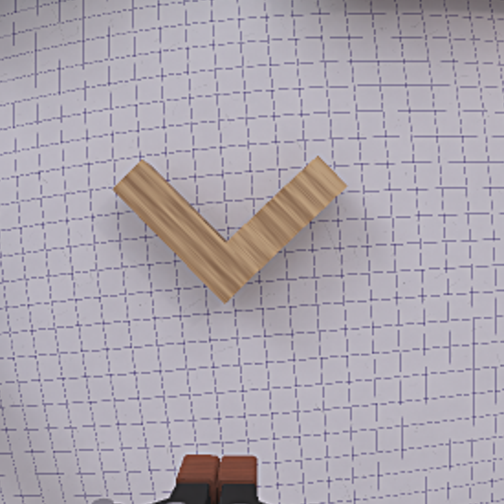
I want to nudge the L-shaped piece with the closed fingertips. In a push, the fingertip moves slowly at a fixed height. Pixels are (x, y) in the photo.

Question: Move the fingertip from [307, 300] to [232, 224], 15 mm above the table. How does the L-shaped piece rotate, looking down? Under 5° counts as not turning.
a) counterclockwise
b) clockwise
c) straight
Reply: c
